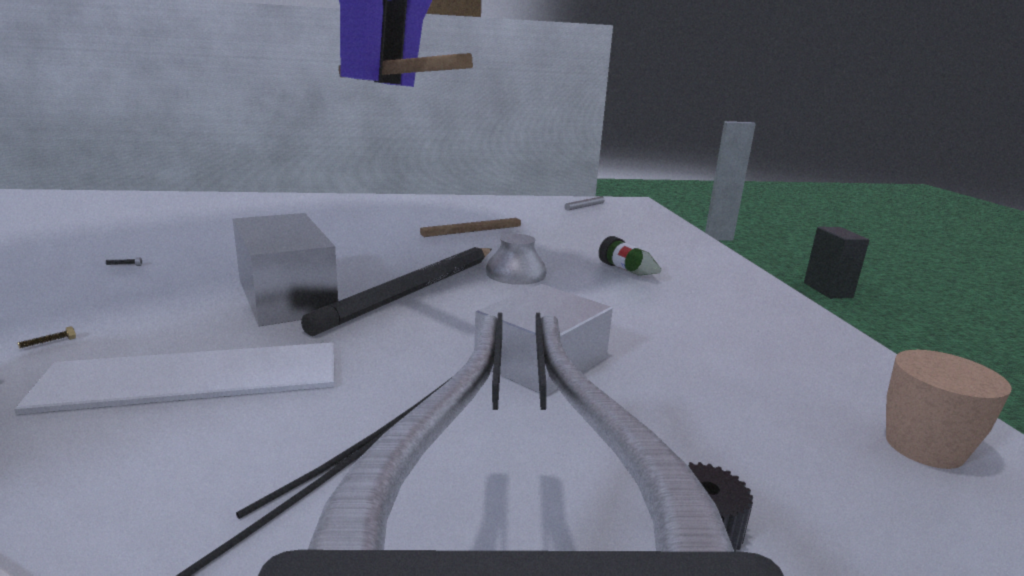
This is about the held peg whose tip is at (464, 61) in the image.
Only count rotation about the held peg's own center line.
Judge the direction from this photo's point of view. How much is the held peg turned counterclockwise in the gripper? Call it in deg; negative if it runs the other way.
12
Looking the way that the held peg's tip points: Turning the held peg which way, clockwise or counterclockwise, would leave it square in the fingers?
counterclockwise
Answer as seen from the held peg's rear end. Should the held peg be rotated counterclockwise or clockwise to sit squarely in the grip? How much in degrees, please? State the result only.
counterclockwise, 12°
